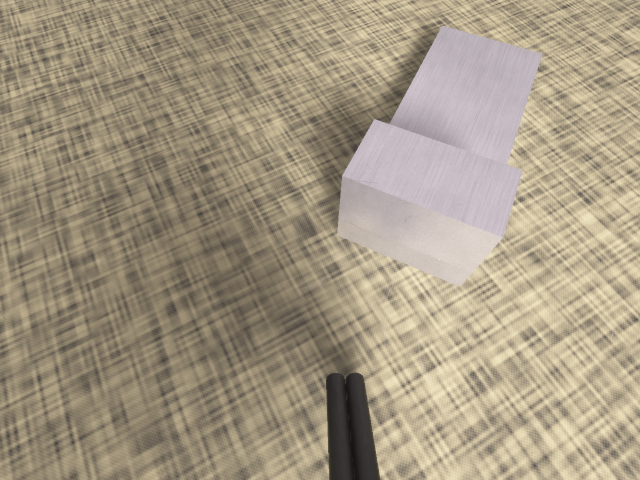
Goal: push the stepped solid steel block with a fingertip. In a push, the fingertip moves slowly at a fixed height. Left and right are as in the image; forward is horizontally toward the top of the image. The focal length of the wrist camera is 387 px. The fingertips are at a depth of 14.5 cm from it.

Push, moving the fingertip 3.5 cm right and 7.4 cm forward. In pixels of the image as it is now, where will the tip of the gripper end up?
(415, 213)

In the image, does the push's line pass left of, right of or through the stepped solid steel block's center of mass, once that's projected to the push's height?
Through it

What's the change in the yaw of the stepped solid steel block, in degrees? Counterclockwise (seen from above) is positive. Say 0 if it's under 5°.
0

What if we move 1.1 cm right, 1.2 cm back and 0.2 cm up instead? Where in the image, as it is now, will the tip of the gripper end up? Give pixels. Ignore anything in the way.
(377, 416)
